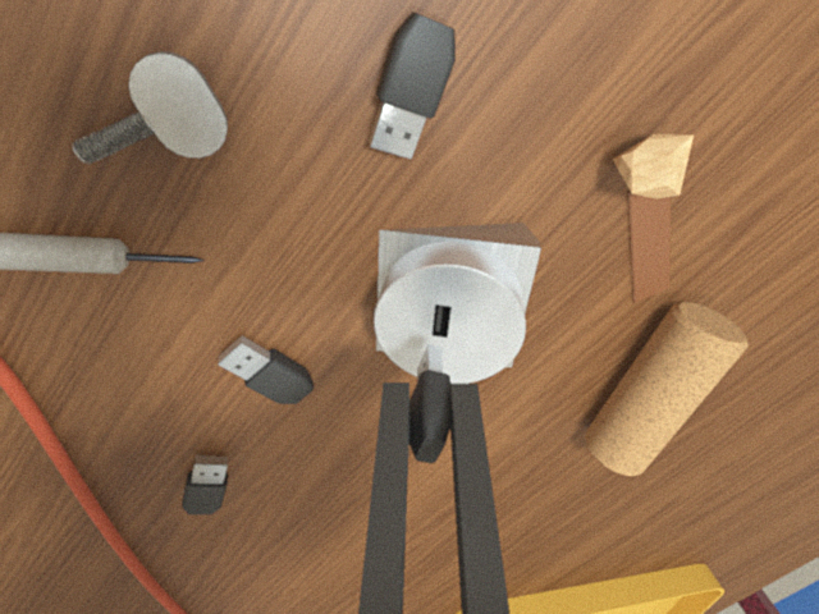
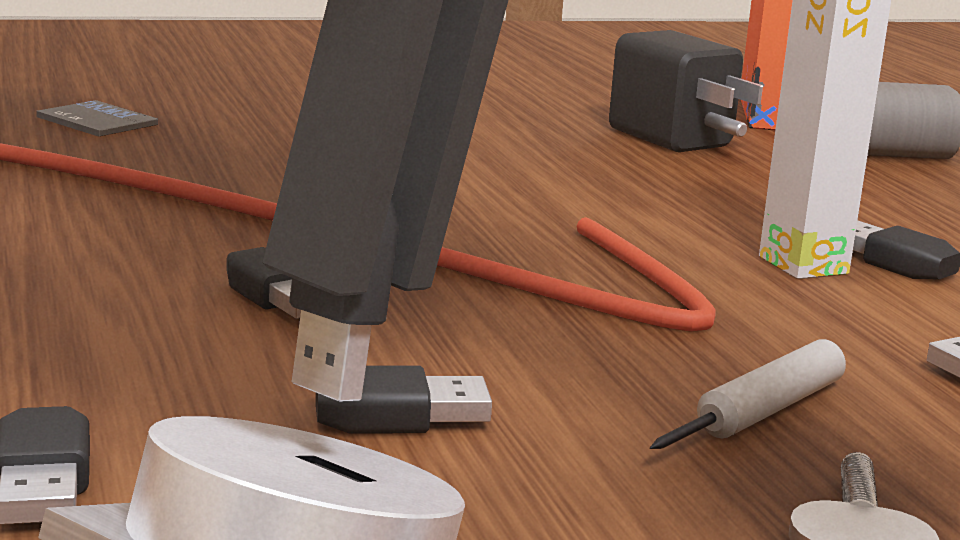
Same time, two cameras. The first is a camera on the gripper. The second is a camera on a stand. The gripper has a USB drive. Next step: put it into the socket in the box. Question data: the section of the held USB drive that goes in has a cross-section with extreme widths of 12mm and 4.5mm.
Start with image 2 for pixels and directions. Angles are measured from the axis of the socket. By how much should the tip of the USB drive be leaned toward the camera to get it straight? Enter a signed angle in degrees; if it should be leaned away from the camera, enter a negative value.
3°

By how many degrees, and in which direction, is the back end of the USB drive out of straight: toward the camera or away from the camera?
3°, toward the camera

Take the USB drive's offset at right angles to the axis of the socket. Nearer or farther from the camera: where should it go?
nearer

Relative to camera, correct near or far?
Near

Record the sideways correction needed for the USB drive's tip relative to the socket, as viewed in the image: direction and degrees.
Left, 6°

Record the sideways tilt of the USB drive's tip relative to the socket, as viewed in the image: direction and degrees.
Right, 6°

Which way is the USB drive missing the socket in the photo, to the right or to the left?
It's missing it to the left.

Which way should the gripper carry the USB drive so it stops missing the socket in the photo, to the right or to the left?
It should carry it to the right.

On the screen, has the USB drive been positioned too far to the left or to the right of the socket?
It has been positioned too far to the left.
